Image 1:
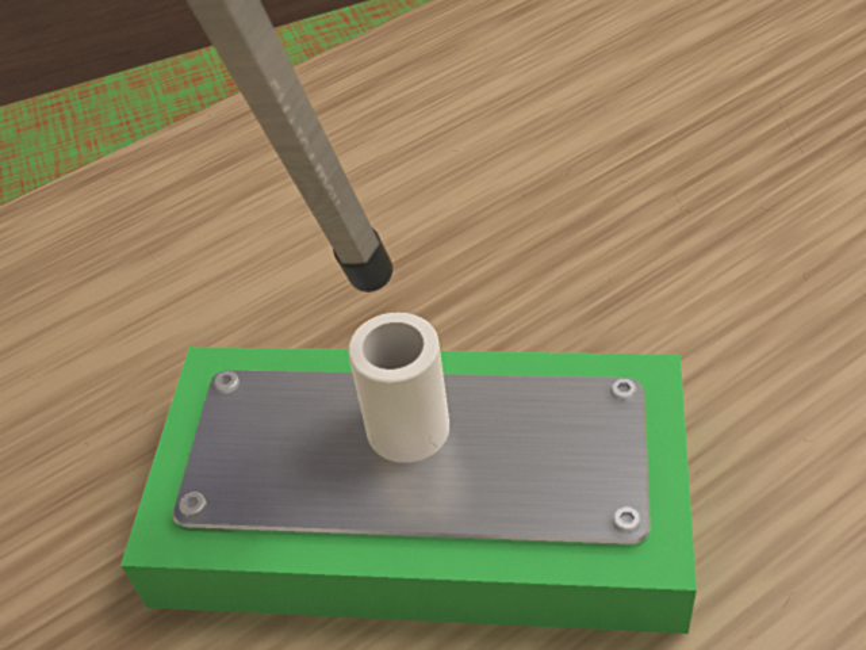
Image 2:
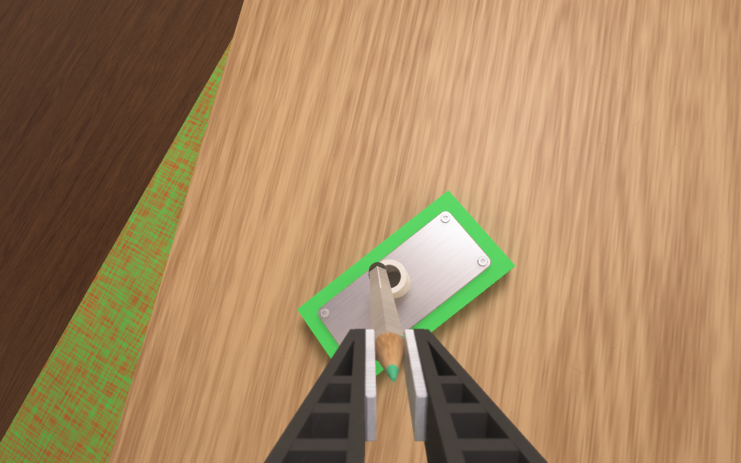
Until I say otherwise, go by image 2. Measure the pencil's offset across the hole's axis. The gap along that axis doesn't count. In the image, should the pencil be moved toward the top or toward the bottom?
Bottom

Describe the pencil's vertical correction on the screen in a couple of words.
Move it down

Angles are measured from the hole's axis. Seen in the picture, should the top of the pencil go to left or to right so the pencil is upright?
left

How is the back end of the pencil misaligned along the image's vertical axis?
Tilted down

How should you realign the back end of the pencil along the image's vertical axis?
Tilt it up

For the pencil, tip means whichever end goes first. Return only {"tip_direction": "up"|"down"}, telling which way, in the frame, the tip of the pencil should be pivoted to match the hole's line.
{"tip_direction": "down"}

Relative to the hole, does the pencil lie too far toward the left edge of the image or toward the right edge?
It lies too far toward the left edge.

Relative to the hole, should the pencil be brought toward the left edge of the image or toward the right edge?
It should be brought toward the right edge.

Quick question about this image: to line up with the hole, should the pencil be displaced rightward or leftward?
It should be displaced rightward.
